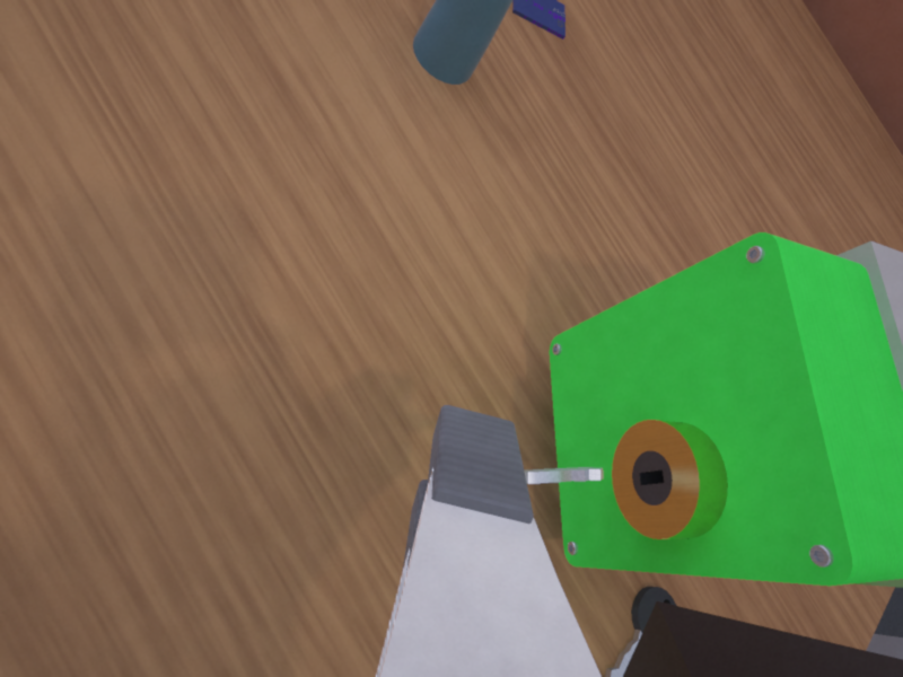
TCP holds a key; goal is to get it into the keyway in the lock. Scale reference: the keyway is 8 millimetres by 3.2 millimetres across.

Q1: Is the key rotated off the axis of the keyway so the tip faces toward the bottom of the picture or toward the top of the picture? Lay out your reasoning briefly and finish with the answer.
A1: Tip at (600, 472)
20 mm back along its center line: (536, 476)
If it were straight, that would be at (535, 470)
The difference has a component of 6.0 px toward the bottom of the picture
At about 4.23 px/mm, that's 6.0 / 4.23 = 1.4 mm
Its back end leans asin(1.4 / 20) = 4° that way, so its tip points toward the top of the picture
=> up
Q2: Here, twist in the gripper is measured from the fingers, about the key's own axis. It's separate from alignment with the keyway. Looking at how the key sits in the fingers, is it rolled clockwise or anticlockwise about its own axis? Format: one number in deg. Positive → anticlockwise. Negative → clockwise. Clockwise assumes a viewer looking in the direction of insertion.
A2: 29
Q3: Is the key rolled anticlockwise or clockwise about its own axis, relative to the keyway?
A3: clockwise
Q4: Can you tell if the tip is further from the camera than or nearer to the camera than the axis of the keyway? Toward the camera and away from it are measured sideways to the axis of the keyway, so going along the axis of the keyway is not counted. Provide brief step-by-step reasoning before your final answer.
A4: Tip at (600, 472), keyway at (651, 477)
Gap along the axis ≈ 9.0 mm
Pushed straight in, it lands at (626, 473)
Its miss has a component of 24.8 px further from the camera
Scale that way ≈ 2.81 px/mm
Offset = 24.8 / 2.81 = 8.8 mm
=> further
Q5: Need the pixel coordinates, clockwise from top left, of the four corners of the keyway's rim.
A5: (639, 472), (662, 469), (664, 483), (640, 485)
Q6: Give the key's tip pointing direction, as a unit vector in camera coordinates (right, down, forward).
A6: [0.89, 0.07, 0.45]
